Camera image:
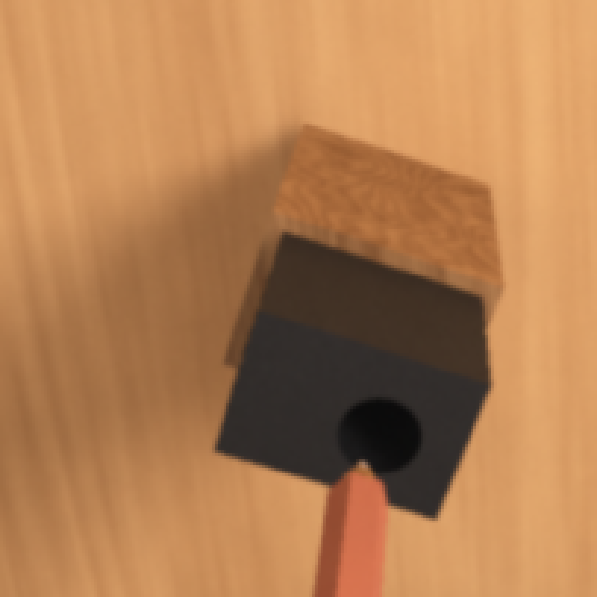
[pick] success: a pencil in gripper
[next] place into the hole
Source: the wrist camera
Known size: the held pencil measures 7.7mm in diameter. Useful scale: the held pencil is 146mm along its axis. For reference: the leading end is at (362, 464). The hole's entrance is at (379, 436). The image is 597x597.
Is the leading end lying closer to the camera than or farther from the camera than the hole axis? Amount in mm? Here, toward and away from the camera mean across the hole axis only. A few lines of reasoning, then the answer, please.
Leading end at (362, 464), hole at (379, 436)
Gap along the axis ≈ 78.1 mm
Pushed straight in, it lands at (380, 270)
Its miss has a component of 165.8 px closer to the camera
Scale that way ≈ 5.21 px/mm
Offset = 165.8 / 5.21 = 31.8 mm
Answer: 31.8 mm closer
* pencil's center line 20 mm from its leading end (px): (353, 543)
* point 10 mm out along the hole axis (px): (377, 460)
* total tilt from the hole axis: 1 deg
